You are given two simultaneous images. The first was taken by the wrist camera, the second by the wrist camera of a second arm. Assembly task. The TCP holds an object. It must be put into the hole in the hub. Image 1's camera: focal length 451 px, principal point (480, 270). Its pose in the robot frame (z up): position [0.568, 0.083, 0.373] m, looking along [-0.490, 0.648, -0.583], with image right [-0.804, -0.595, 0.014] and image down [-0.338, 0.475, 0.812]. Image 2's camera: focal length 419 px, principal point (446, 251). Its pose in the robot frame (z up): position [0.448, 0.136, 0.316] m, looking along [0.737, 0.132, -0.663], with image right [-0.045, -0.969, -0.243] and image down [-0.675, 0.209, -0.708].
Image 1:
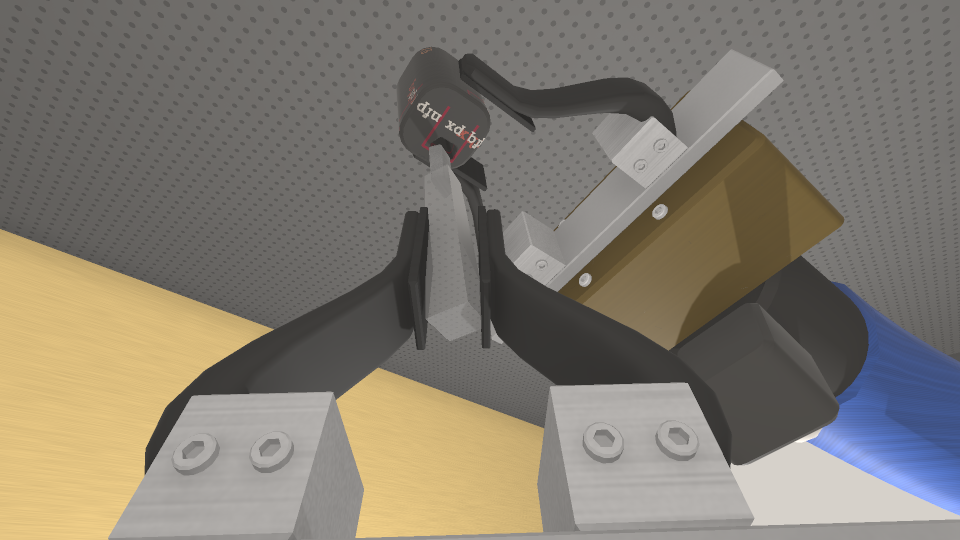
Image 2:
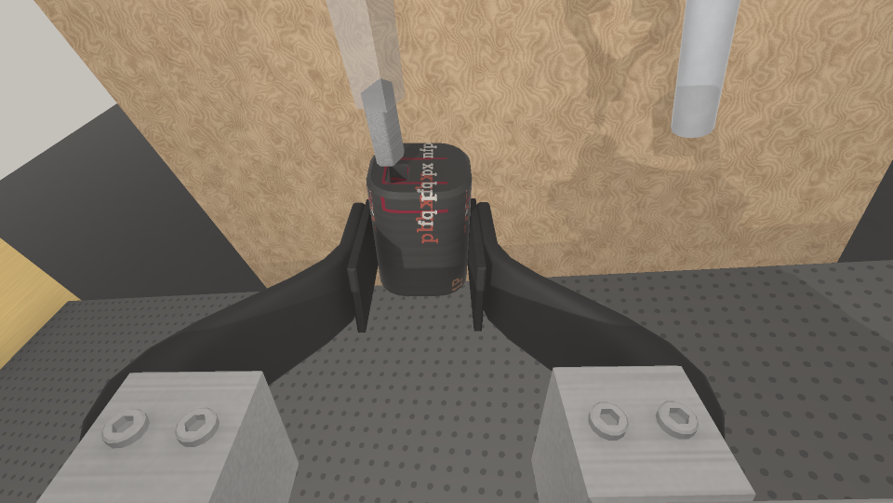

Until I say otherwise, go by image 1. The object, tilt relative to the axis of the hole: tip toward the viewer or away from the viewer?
toward
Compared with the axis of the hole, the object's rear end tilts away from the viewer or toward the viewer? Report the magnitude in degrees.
away, 4.6°
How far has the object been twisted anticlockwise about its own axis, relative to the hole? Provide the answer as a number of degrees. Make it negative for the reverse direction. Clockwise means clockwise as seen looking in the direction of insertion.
-25.9
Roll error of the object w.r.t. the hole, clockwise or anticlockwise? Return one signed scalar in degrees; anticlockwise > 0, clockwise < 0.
-25.9
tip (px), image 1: (440, 152)
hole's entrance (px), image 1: (444, 148)
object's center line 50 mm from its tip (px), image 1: (454, 291)
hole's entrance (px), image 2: (397, 172)
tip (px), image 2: (392, 159)
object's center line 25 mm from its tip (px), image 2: (366, 30)
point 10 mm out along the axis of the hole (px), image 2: (393, 128)
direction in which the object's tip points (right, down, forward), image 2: [0.09, 0.72, 0.69]
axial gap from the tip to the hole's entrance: 2.4 mm
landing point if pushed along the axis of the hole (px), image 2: (393, 169)
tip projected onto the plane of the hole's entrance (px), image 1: (439, 148)
